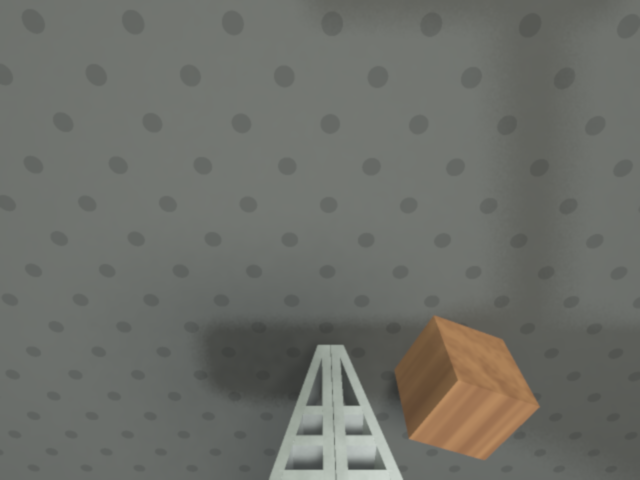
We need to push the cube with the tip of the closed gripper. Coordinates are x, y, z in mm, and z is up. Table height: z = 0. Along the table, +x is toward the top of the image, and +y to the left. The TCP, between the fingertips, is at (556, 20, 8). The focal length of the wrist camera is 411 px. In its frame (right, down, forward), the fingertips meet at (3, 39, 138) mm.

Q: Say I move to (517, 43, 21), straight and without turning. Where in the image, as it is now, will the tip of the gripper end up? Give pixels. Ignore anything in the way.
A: (265, 463)

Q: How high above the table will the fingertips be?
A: 21 mm

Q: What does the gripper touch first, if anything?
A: Nothing

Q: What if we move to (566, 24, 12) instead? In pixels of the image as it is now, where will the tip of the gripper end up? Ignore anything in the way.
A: (317, 340)
